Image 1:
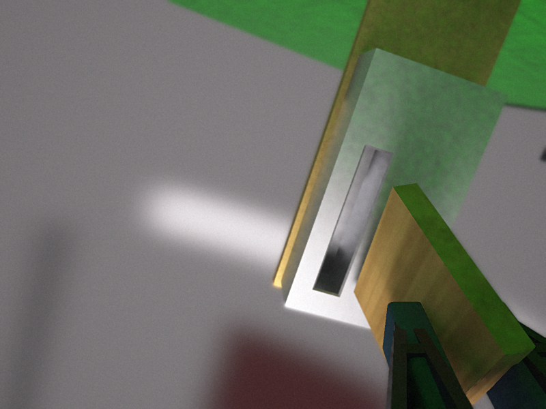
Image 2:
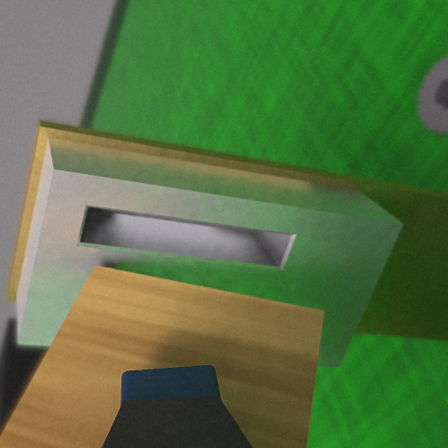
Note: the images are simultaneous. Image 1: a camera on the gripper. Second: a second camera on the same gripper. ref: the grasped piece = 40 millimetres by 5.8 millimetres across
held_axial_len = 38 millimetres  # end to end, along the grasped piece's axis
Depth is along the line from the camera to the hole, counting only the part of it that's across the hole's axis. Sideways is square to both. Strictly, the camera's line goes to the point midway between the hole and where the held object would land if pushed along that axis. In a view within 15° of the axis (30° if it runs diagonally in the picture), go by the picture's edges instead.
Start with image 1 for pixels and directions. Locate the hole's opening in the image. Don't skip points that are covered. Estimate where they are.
(352, 224)
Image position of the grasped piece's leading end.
(380, 243)
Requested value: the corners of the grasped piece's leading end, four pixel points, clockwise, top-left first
(392, 186), (416, 182), (372, 287), (353, 291)
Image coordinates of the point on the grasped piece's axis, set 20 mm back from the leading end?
(421, 314)
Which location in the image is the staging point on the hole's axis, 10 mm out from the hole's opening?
(361, 235)
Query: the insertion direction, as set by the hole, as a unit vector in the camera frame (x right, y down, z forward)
[-0.05, -0.24, 0.97]
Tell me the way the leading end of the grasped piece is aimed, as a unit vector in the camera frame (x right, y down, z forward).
[-0.27, -0.70, 0.66]
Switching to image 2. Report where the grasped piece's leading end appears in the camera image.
(202, 296)
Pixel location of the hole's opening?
(190, 240)
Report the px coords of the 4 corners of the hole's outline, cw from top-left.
(88, 207), (292, 236), (280, 268), (80, 243)
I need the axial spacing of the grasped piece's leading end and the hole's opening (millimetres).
12
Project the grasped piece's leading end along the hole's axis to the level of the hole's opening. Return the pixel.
(183, 260)
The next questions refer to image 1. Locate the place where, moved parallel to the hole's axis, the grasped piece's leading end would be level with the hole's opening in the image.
(367, 229)
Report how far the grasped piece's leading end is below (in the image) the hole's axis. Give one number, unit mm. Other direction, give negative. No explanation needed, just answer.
+1
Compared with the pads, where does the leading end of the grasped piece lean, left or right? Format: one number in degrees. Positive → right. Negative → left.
-16
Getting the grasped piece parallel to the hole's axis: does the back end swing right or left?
left
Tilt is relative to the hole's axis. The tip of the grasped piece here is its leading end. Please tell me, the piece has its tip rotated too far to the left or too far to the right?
Too far to the left.
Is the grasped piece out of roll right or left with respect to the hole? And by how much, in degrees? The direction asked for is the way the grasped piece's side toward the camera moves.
19° left
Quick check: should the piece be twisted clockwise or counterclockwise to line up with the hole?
clockwise
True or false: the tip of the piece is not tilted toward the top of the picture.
False
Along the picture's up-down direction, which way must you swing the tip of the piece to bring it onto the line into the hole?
Downward
